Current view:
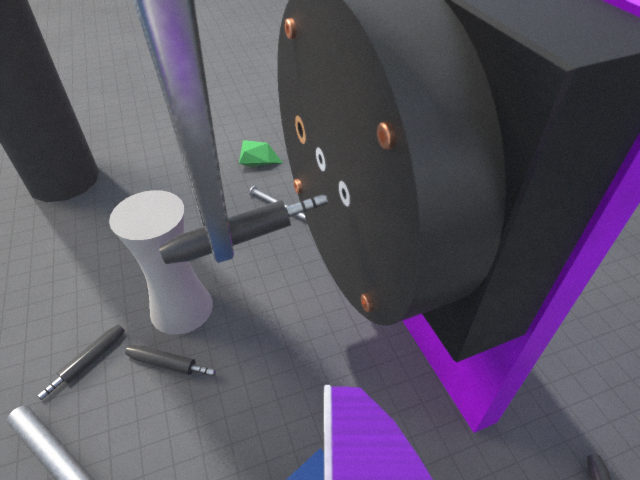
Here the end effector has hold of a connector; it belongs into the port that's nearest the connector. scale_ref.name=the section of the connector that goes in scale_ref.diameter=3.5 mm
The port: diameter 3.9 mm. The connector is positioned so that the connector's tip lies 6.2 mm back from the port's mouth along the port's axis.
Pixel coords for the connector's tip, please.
(326, 198)
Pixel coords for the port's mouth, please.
(344, 193)
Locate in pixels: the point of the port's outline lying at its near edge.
(346, 193)
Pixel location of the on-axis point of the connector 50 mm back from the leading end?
(175, 251)
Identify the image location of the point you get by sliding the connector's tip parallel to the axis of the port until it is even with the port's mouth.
(344, 193)
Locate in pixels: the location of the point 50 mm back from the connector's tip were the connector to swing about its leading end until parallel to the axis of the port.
(170, 241)
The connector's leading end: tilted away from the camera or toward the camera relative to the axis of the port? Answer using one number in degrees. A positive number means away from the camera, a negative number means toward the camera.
-6
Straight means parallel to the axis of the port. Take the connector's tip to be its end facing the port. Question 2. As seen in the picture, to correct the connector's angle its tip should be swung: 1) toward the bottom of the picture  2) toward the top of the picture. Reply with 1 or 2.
1
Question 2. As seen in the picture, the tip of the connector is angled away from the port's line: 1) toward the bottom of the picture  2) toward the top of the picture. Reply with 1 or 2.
2
